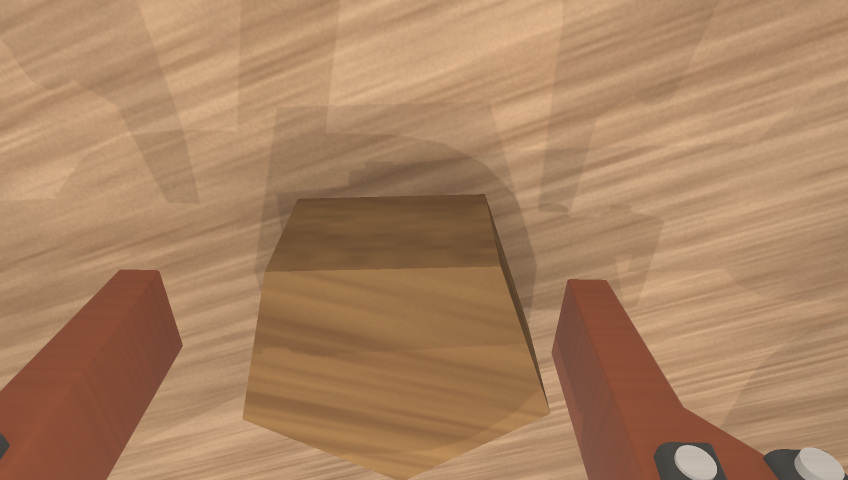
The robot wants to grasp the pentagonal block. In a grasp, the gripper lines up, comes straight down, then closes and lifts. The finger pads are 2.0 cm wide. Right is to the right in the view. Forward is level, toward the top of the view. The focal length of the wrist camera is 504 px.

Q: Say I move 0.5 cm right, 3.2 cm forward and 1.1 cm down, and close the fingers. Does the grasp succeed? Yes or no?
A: No

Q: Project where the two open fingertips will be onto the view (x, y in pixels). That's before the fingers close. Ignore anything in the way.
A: (178, 135) and (599, 146)

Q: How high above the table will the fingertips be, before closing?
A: 1.6 cm
